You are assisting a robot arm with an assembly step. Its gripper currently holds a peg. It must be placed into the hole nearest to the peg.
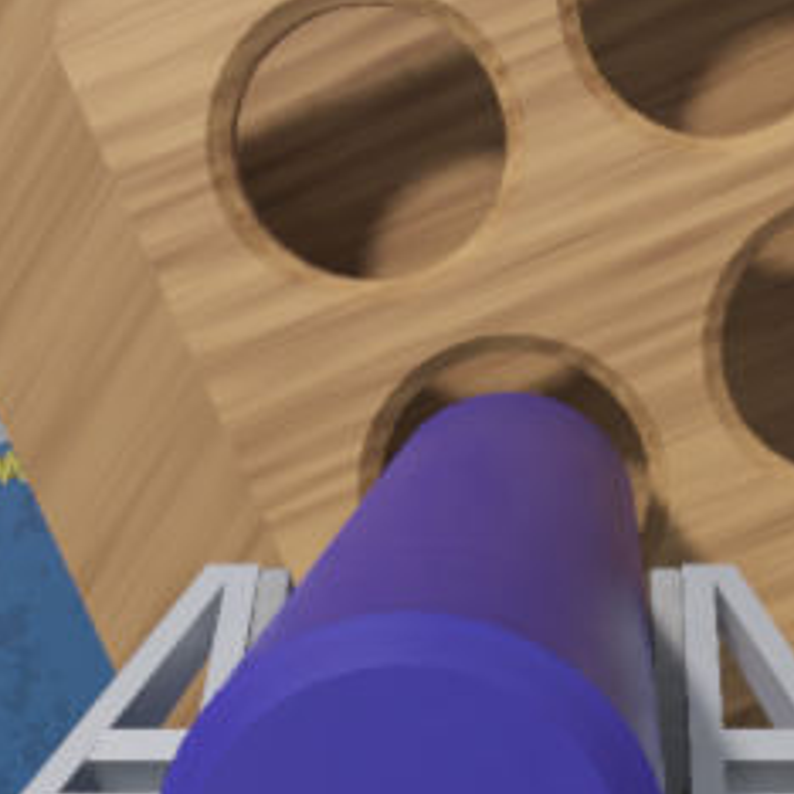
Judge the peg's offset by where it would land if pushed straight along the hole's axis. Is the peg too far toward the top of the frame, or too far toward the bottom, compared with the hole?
Too far toward the bottom

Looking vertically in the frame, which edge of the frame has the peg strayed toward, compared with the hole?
The bottom edge

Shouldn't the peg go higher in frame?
Yes
